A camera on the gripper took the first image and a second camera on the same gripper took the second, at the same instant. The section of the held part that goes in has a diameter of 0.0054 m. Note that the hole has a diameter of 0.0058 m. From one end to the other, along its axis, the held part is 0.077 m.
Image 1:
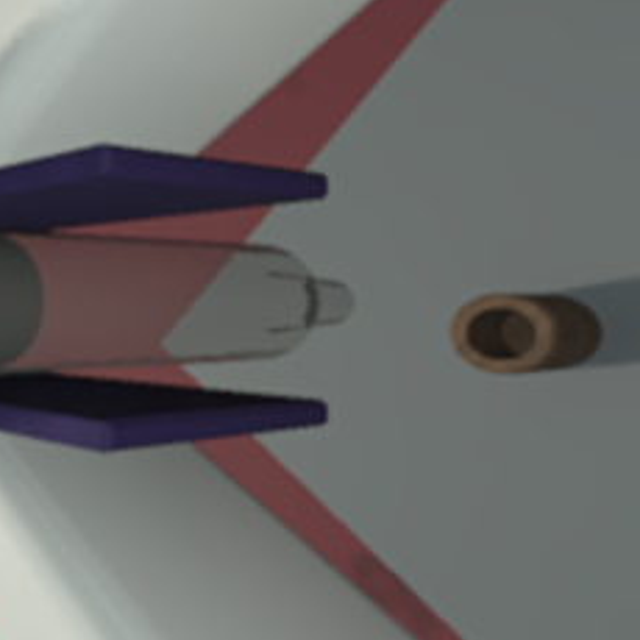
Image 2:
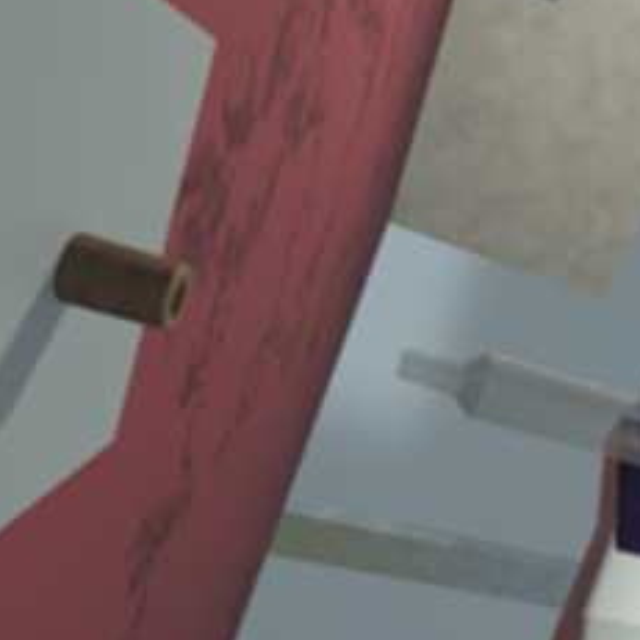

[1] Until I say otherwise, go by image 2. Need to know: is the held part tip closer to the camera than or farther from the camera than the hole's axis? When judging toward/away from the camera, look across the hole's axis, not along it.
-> Farther
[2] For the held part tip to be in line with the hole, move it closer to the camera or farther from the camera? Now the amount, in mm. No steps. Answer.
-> Closer, 4 mm
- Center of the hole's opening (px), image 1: (500, 333)
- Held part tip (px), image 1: (328, 302)
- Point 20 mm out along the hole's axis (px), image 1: (404, 337)
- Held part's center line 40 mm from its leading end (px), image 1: (18, 301)
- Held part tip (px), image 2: (400, 362)
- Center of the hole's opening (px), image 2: (178, 298)
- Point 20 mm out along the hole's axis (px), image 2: (345, 347)
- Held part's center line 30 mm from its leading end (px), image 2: (591, 418)
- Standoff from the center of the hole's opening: 27 mm
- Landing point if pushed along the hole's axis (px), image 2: (187, 299)
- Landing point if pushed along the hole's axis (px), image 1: (466, 303)
